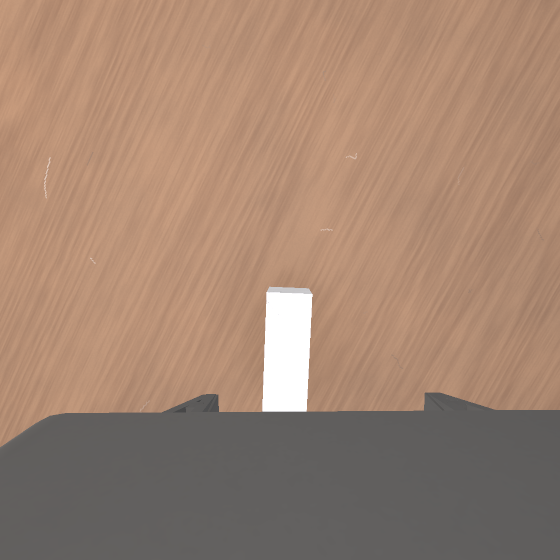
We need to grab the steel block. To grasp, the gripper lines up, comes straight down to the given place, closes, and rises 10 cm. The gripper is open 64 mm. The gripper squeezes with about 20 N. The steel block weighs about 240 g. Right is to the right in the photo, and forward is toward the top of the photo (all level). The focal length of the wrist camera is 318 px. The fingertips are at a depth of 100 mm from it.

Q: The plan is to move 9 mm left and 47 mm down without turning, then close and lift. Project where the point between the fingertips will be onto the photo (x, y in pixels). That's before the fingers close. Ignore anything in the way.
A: (289, 360)

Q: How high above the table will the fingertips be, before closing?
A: 28 mm

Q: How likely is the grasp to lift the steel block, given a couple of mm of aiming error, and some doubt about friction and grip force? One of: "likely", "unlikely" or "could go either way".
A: unlikely
